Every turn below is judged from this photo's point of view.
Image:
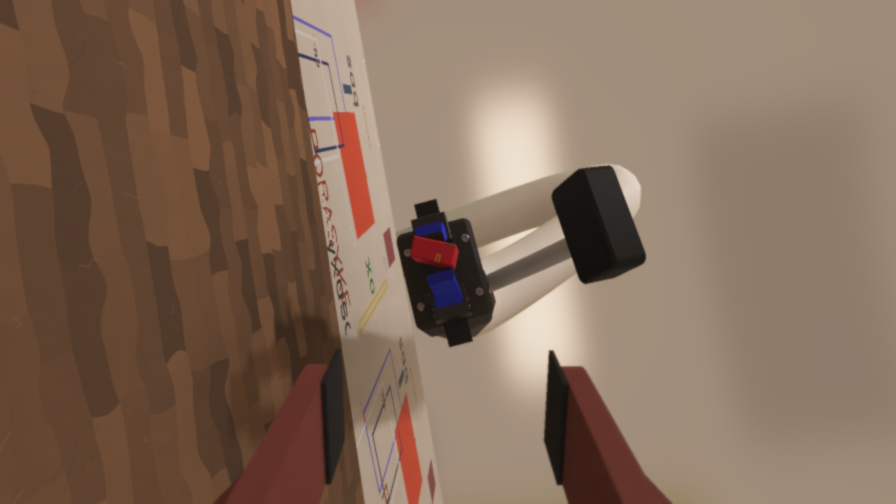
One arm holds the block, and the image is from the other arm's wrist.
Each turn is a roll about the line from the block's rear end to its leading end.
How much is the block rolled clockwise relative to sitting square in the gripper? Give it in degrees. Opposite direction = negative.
+27

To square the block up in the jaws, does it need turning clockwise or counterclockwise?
counterclockwise
